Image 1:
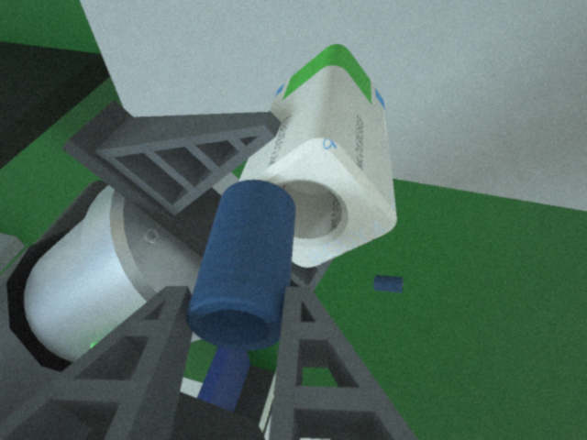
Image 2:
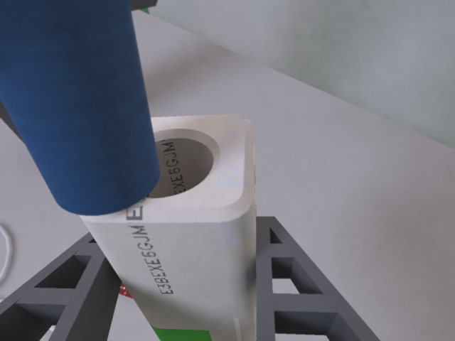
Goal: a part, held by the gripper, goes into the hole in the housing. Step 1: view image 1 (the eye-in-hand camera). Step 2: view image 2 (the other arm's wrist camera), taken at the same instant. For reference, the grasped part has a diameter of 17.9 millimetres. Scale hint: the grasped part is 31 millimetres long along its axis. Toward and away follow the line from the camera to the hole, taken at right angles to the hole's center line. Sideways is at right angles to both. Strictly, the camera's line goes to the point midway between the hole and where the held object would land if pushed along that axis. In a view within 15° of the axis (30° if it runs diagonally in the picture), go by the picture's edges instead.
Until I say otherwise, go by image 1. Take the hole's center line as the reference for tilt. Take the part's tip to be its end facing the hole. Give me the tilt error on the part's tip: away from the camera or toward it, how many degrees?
Toward the camera, 2.8°

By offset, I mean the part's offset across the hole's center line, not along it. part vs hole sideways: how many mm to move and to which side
11 mm, right

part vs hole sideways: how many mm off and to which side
11 mm, left

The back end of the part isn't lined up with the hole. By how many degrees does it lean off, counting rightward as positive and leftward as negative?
+5.0°

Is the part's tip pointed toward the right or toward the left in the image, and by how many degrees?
Toward the left, 5.0°
